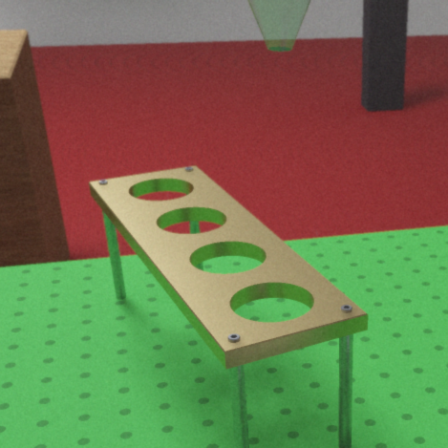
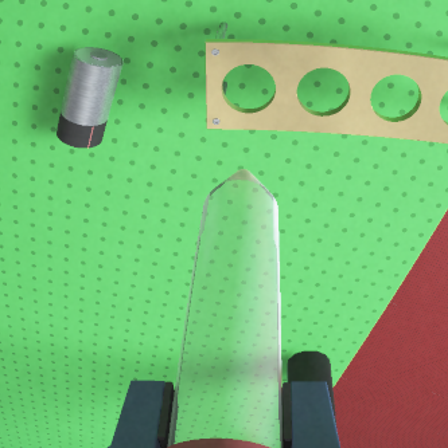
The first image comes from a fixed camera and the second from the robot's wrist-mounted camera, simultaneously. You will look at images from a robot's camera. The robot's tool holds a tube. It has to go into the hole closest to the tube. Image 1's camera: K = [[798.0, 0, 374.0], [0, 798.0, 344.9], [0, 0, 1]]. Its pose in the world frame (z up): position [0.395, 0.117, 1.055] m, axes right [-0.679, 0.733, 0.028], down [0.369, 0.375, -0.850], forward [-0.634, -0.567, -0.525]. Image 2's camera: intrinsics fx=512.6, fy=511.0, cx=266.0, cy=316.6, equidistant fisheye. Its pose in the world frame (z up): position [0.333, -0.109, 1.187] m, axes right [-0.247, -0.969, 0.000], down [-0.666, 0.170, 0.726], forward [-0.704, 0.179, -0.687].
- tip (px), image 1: (279, 48)
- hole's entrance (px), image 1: (272, 301)
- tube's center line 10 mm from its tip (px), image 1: (279, 13)
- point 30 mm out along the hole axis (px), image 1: (268, 222)
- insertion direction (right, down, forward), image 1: [-0.03, 0.85, 0.53]
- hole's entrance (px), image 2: (248, 89)
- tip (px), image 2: (243, 176)
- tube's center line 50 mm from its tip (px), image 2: (237, 254)
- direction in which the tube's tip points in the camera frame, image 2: [0.00, -0.74, 0.68]
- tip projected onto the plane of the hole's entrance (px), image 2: (249, 99)
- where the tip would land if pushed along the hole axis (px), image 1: (288, 297)

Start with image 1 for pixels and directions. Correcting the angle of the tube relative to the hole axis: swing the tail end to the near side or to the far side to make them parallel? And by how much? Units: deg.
0 degrees

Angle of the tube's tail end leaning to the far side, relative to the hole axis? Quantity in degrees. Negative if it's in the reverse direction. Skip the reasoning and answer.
0

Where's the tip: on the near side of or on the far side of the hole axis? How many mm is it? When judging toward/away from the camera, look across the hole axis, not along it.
far side, 2.9 mm

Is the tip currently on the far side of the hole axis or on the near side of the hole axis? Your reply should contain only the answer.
far side

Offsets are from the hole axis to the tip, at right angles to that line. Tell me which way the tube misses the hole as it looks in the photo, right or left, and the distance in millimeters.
Right, 5.6 millimeters
